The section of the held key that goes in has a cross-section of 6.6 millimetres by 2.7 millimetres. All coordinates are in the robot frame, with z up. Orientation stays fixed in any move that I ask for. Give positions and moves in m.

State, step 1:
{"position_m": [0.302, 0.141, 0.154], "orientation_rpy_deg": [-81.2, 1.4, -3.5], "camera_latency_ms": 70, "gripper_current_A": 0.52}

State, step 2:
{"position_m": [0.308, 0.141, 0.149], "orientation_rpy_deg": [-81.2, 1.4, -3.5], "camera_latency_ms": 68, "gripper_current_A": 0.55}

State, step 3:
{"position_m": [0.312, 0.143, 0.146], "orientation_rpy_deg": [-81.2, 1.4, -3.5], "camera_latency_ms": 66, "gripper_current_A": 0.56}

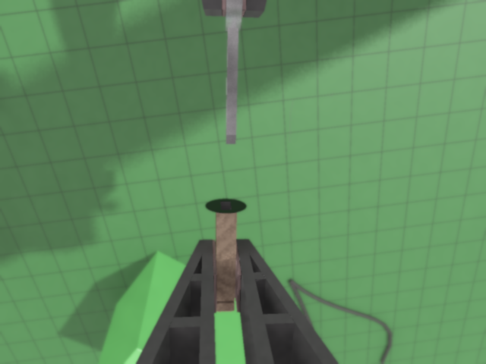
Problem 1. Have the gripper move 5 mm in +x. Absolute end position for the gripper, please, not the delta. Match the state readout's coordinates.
[0.317, 0.143, 0.146]
